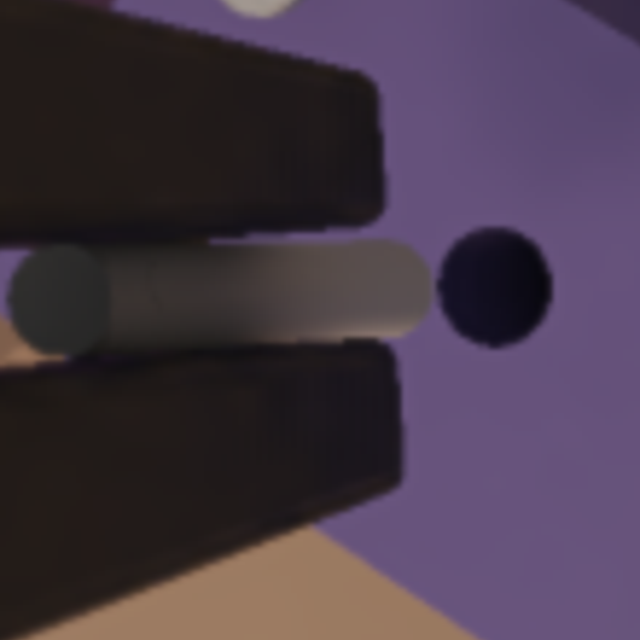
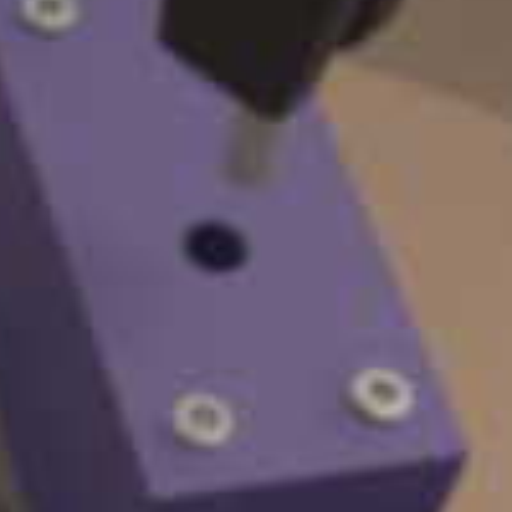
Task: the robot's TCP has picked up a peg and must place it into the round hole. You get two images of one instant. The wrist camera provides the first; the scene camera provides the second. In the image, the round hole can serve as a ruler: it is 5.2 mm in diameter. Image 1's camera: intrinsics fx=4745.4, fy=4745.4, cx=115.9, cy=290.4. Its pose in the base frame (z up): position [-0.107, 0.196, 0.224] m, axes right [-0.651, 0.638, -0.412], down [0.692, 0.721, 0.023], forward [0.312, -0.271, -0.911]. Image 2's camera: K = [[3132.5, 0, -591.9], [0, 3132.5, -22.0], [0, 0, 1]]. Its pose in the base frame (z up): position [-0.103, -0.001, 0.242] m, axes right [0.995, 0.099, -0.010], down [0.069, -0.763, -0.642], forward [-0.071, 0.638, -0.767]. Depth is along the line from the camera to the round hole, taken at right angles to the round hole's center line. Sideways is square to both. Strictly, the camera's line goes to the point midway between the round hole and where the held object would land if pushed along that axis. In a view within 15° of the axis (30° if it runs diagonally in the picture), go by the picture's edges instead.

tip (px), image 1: (387, 289)
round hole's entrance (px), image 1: (494, 287)
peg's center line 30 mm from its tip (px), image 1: (78, 300)
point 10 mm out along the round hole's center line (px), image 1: (411, 292)
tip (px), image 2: (246, 168)
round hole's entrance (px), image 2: (215, 247)
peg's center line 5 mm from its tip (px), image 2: (258, 130)
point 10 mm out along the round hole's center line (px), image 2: (239, 174)
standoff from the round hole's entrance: 11.4 mm
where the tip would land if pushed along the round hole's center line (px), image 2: (219, 252)
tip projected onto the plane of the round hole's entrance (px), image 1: (483, 283)

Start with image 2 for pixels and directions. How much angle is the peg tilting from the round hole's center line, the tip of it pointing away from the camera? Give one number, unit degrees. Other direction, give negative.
0

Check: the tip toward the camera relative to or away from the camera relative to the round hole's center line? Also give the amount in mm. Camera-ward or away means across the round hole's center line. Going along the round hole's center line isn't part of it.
toward, 0.4 mm

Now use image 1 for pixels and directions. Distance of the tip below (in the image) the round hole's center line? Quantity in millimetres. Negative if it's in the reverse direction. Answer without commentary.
-0.2
